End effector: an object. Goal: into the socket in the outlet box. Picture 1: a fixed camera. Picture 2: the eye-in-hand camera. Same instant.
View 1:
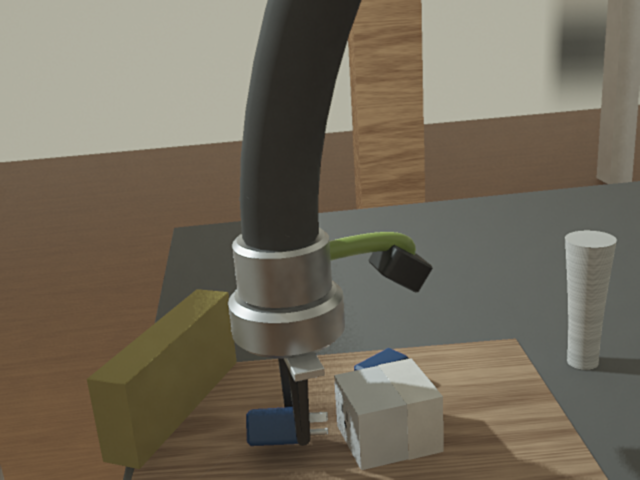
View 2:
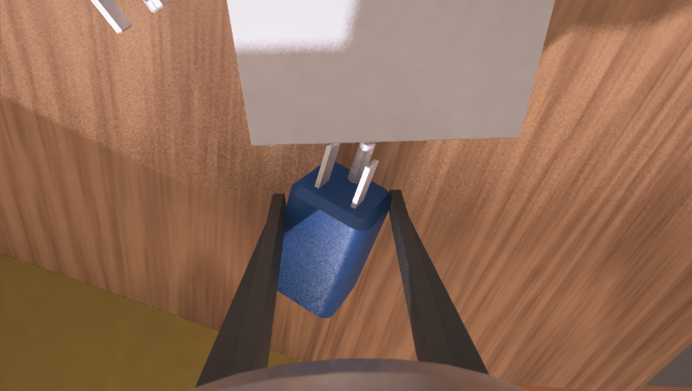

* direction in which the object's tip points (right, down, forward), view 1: [1.00, -0.06, -0.05]
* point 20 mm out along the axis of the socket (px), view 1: (319, 423)
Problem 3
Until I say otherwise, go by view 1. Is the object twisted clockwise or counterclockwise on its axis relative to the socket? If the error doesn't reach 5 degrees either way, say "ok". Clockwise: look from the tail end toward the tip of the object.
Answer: counterclockwise
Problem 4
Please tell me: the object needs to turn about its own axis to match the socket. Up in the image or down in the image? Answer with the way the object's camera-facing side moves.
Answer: down
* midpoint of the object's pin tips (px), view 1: (327, 423)
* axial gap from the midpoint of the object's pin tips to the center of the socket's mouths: 14.5 mm
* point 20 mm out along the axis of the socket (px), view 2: (354, 163)
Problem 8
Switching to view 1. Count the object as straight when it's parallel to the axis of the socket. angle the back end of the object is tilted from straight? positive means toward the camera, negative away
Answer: -15°
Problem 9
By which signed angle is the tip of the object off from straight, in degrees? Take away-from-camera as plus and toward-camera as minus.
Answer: -15°
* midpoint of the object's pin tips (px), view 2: (360, 147)
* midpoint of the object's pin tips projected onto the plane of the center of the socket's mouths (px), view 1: (345, 419)
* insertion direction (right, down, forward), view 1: [0.96, -0.15, 0.23]
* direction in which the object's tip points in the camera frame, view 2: [0.28, -0.78, -0.56]
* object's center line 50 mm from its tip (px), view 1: (262, 426)
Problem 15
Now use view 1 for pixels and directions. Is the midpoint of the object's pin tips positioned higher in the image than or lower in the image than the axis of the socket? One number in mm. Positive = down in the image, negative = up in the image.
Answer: 1.2
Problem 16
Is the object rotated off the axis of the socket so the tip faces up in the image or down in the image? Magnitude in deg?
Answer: down, 9 degrees
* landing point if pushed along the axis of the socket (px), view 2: (361, 100)
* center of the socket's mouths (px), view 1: (344, 418)
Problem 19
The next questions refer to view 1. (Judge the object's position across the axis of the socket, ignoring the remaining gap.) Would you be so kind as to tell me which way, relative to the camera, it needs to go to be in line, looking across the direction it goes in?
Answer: Away from the camera
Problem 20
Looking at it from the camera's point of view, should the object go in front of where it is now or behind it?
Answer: behind
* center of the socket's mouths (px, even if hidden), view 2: (354, 100)
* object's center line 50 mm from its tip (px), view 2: (319, 264)
